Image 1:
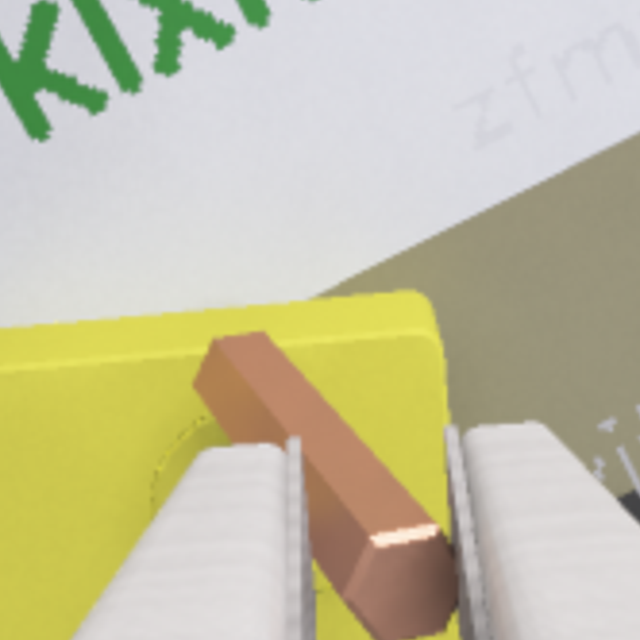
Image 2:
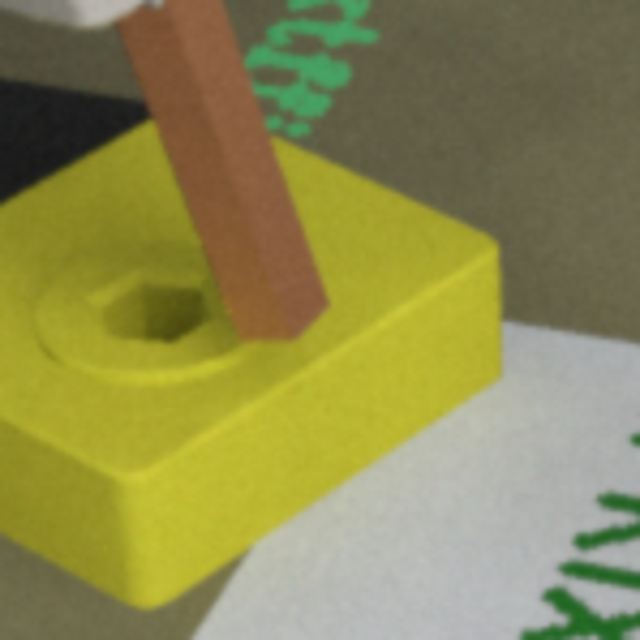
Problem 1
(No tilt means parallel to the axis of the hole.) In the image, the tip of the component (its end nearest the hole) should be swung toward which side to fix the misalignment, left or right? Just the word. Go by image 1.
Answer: right

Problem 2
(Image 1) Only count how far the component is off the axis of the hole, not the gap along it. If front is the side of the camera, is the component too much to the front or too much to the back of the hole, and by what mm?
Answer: Too much to the front, 15 mm.

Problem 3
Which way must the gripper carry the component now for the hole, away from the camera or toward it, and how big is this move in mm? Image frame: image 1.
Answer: Away from the camera, 15 mm.

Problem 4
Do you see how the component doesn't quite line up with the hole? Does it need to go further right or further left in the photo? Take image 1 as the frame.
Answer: It needs to go further right.
